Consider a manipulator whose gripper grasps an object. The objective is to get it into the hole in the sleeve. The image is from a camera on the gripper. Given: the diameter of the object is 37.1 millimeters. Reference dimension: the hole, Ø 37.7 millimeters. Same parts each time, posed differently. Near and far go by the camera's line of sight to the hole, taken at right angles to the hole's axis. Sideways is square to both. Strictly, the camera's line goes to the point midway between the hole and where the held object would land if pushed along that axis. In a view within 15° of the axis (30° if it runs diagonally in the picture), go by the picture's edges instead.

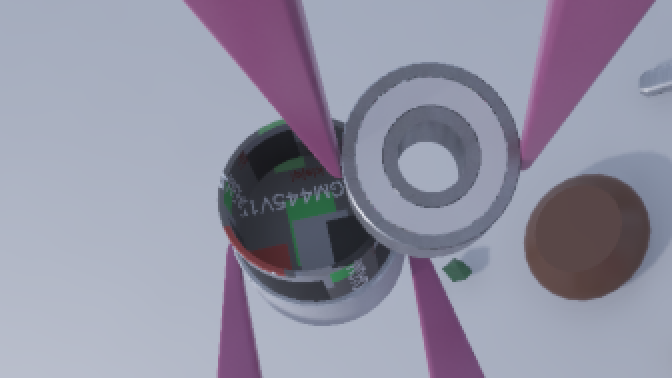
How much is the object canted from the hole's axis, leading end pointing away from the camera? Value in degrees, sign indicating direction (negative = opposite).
+16.9

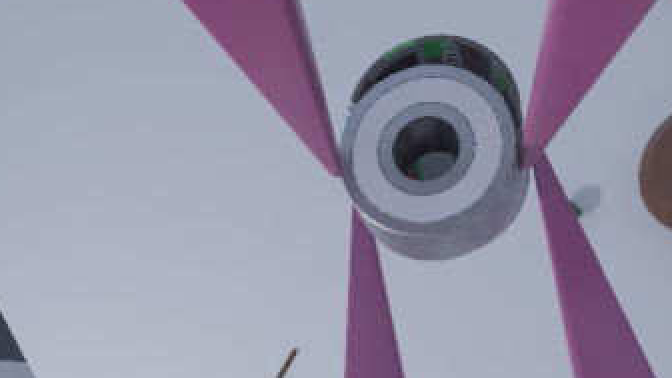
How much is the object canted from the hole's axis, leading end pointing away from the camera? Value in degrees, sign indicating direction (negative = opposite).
0.0
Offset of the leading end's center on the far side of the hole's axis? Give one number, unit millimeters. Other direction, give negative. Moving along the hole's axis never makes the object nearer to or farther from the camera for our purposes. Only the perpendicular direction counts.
-16.6

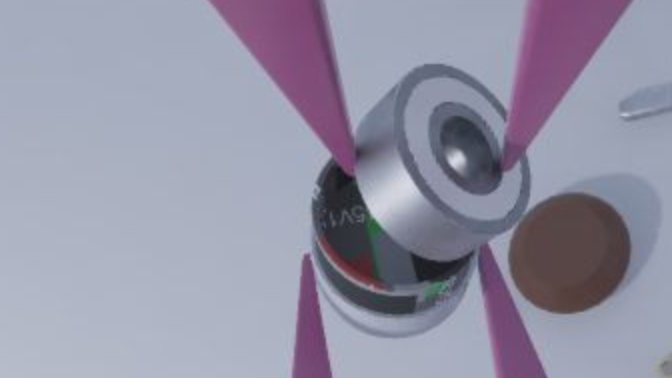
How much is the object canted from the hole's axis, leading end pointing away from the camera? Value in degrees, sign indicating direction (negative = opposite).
-7.8
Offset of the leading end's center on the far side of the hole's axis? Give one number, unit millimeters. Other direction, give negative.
+2.6

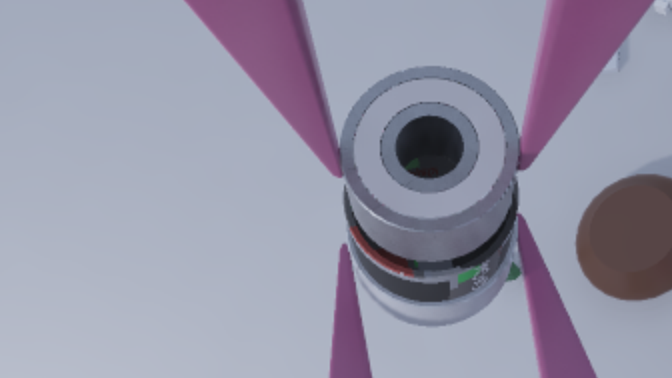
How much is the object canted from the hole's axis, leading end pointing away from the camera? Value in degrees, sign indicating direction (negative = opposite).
0.0
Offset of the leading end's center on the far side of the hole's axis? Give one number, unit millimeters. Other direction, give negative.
0.0

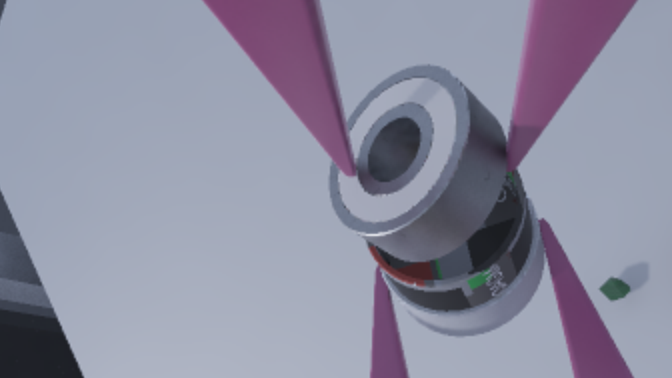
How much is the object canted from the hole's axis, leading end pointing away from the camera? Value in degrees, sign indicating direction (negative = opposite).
-8.2
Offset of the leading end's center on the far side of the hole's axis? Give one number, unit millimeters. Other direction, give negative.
-3.4

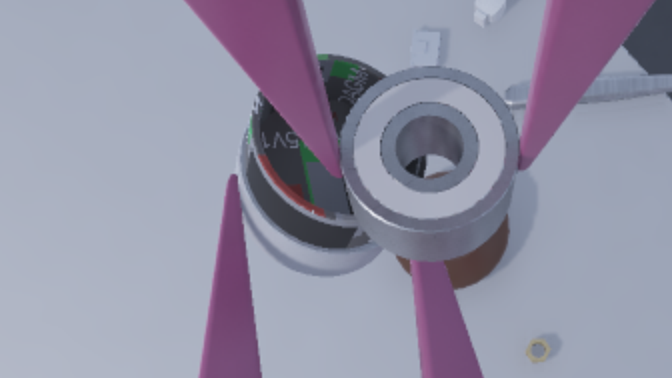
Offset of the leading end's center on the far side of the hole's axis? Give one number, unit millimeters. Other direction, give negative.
-2.4

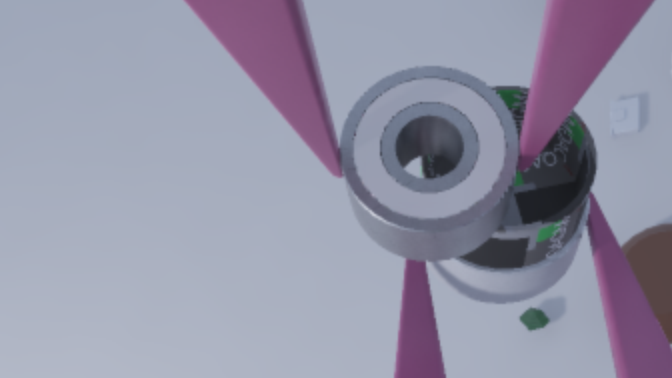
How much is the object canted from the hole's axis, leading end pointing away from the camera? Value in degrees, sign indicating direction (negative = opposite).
+8.1
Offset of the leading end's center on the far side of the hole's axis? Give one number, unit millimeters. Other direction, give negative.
-10.8

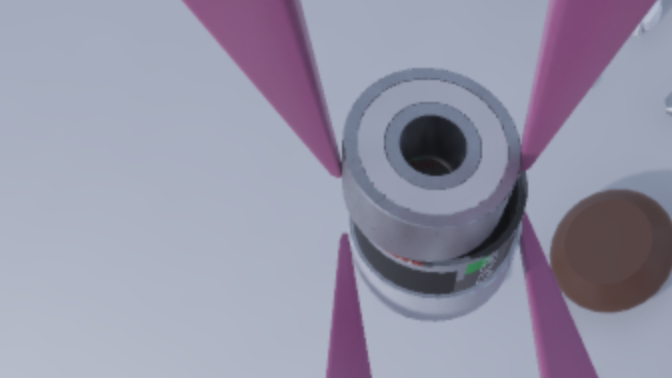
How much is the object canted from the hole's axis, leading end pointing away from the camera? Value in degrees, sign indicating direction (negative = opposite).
-2.1
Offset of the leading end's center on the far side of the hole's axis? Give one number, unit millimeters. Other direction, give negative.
-2.0
